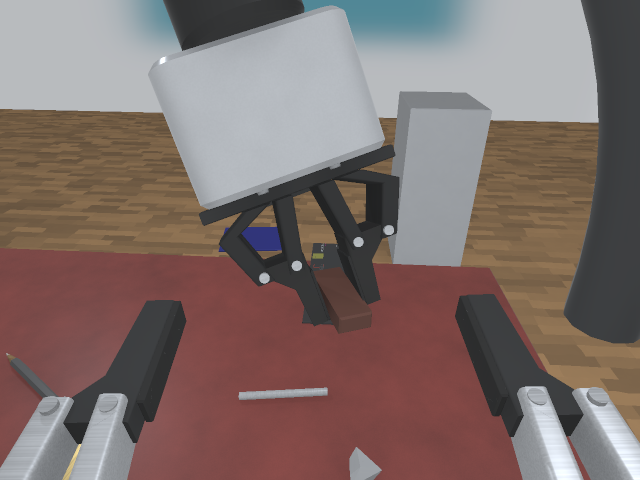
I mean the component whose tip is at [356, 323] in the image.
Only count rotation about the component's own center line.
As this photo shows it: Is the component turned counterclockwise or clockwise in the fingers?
Clockwise

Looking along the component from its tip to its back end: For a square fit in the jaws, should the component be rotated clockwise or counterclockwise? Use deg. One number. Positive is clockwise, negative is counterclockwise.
-15.2
